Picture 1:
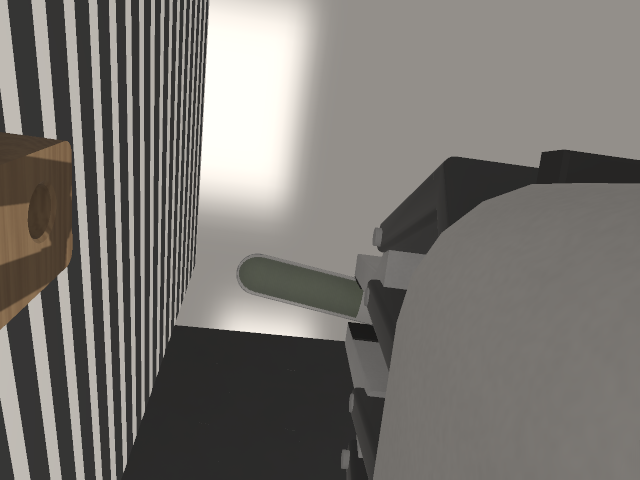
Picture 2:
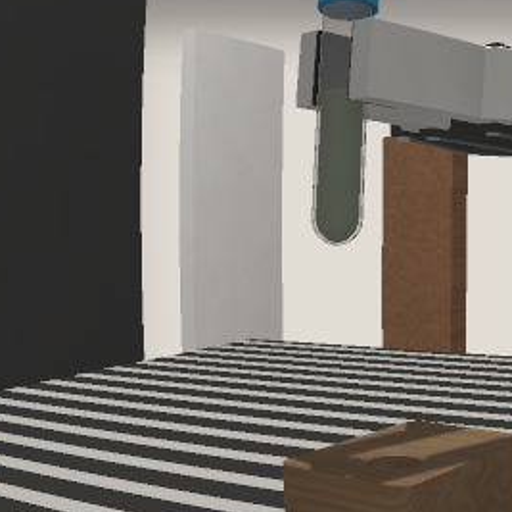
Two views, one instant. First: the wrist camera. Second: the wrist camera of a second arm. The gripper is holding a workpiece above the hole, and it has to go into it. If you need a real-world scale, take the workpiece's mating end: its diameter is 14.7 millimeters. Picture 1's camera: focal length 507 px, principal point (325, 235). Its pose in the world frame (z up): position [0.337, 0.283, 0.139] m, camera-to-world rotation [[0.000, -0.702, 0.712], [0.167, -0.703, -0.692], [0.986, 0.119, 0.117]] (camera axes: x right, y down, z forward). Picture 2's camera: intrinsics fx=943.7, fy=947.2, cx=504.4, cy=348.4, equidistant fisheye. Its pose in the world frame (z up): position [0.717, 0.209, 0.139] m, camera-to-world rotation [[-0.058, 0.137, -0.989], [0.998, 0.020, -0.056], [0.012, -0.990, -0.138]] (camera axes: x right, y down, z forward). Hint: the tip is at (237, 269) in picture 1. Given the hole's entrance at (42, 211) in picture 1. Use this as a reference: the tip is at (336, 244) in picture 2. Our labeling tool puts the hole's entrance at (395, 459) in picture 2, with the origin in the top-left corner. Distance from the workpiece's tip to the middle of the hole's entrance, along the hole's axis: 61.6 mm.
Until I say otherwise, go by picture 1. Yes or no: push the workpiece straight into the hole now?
No. Tilt the workpiece's back end 8 deg toward the top of the picture and 7 deg away from the viewer, pivoting on its tip. Move the workpiece 1.15 cm toward the top of the picture and 1.22 cm toward the viewer. Then slide it straight in.
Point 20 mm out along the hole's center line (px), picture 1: (108, 219)
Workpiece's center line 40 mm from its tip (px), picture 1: (348, 297)
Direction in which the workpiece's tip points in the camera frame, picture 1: [-0.97, -0.25, 0.01]
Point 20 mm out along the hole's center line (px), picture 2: (394, 391)
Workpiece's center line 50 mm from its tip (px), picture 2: (343, 76)
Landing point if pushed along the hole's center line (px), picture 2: (338, 457)
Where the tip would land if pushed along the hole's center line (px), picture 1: (53, 248)
